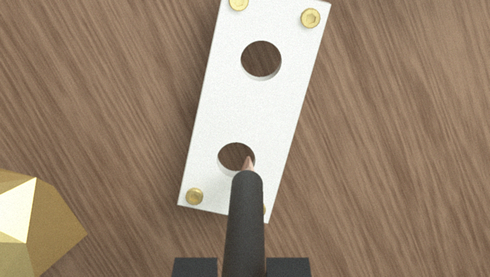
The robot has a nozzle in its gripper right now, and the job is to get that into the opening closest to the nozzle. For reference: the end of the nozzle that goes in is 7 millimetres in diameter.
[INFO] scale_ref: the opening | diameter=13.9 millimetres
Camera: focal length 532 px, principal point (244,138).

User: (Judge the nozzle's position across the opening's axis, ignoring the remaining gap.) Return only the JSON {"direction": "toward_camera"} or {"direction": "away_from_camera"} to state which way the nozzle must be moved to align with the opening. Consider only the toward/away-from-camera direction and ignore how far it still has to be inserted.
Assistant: {"direction": "away_from_camera"}

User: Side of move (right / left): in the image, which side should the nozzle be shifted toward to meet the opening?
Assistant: Left

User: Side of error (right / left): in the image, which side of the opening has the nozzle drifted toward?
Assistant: Right
